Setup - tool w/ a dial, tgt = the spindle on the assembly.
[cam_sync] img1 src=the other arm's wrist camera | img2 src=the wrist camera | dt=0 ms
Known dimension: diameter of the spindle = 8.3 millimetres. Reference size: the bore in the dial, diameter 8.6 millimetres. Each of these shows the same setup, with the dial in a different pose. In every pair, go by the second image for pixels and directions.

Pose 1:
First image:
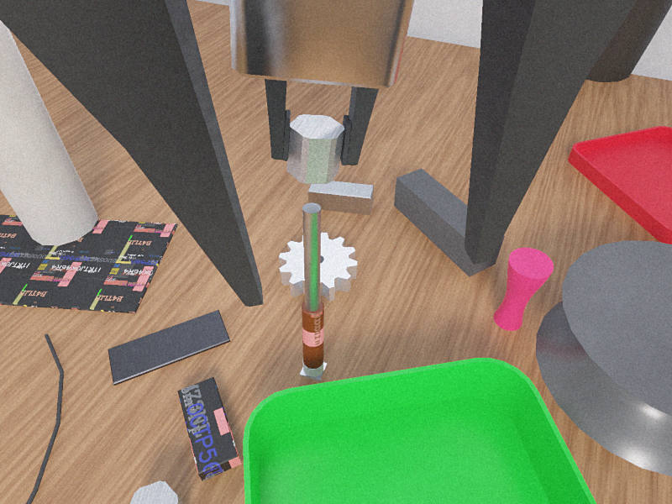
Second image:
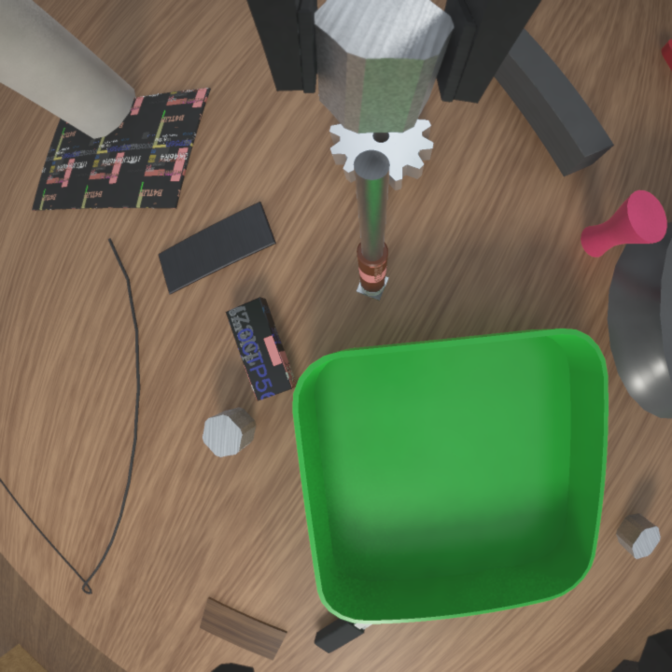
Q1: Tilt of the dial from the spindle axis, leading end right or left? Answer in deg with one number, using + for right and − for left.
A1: -5.6
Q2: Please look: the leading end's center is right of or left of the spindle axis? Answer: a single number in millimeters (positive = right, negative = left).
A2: 0.8
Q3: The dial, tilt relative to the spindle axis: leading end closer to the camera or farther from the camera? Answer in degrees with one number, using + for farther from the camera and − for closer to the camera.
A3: 2.2
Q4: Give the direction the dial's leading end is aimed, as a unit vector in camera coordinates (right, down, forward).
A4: [0.00, 0.06, 1.00]

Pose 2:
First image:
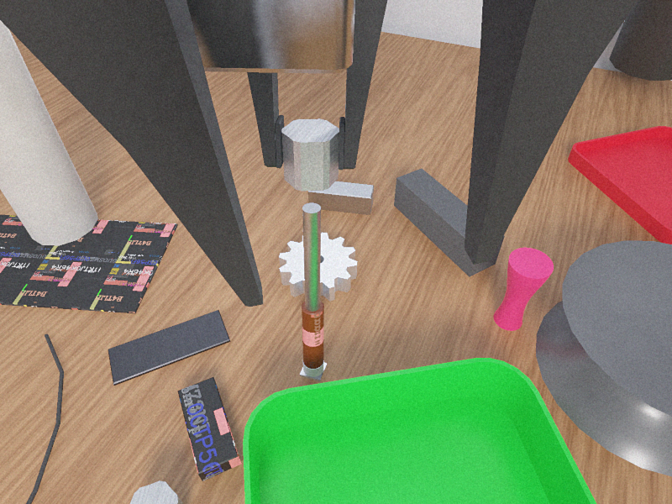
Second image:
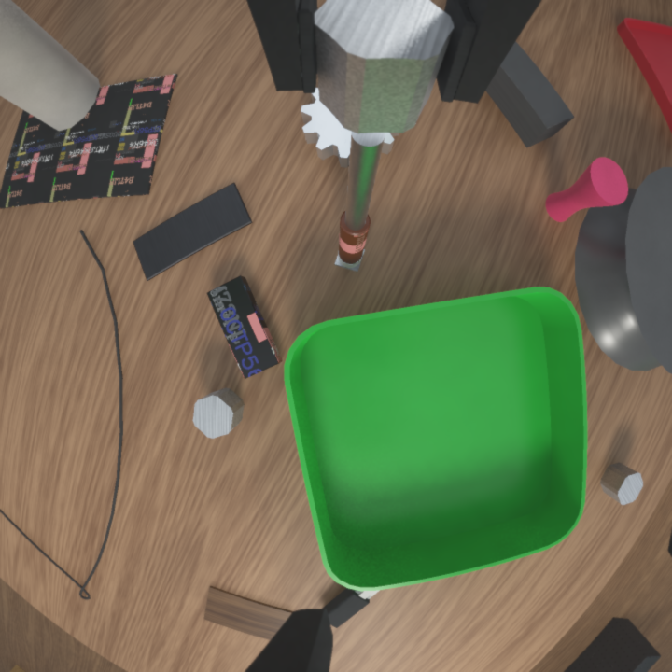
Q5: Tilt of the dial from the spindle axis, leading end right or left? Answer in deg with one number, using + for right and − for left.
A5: 0.0
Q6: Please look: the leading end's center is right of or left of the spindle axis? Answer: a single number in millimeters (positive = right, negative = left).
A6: 0.0
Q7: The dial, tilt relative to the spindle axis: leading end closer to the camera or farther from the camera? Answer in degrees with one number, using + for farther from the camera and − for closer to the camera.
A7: 0.0
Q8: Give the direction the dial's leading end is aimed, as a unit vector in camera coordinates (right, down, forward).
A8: [0.00, 0.06, 1.00]

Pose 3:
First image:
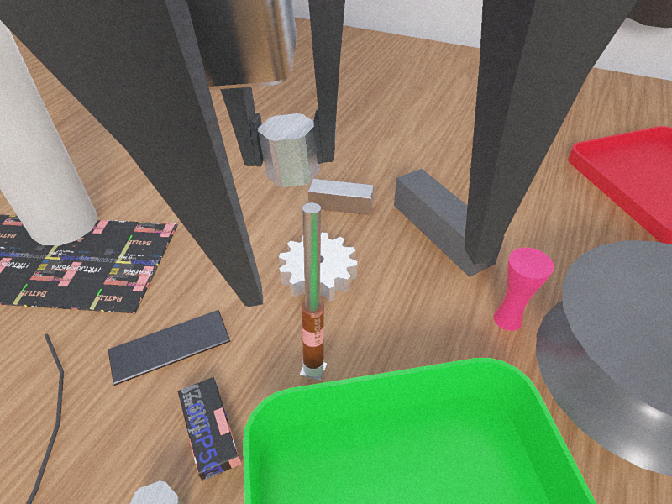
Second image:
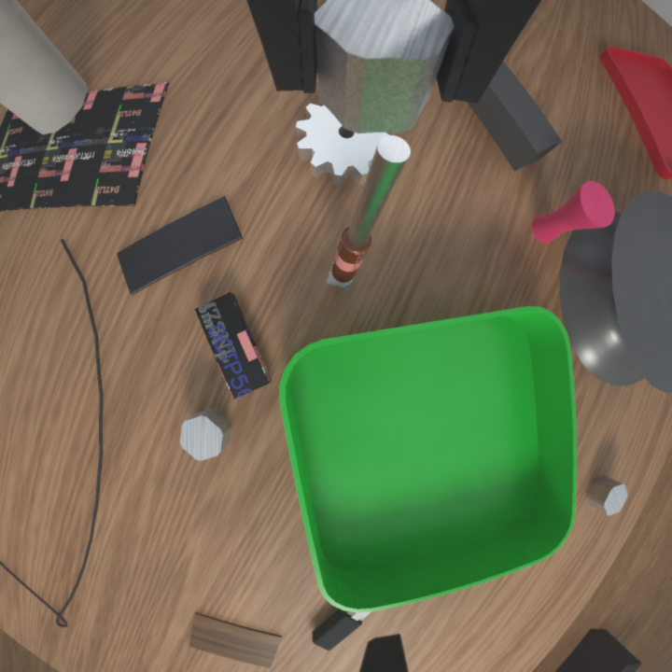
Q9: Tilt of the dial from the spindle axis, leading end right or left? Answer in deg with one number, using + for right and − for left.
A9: 4.0
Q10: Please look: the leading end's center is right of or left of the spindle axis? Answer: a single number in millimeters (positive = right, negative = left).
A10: -8.2
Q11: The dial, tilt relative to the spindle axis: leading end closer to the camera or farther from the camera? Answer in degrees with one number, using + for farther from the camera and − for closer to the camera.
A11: 4.6
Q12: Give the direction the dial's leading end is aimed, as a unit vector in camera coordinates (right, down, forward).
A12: [0.00, 0.06, 1.00]

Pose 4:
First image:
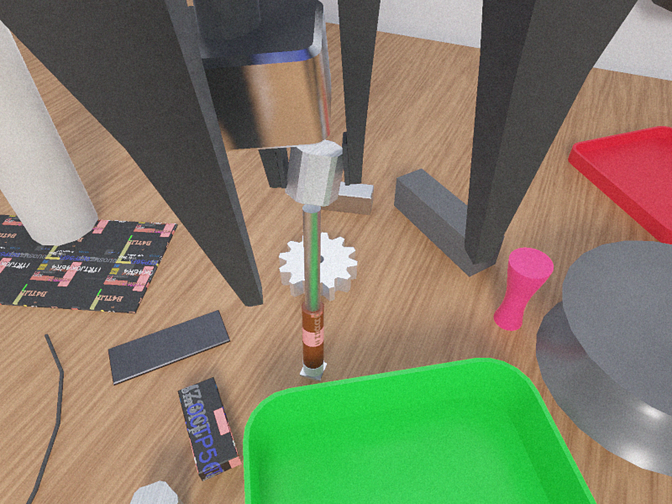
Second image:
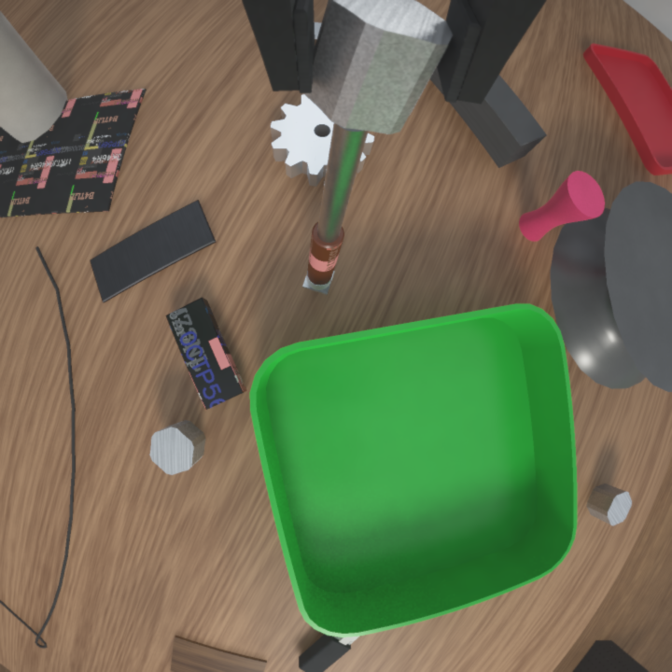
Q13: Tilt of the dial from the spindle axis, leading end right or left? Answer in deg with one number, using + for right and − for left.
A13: -6.7
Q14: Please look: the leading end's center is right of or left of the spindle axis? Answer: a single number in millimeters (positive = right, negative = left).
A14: 0.4
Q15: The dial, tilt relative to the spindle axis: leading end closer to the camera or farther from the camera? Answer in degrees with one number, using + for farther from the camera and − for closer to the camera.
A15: -10.6
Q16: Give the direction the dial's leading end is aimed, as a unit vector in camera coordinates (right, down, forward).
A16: [-0.25, 0.32, 0.91]
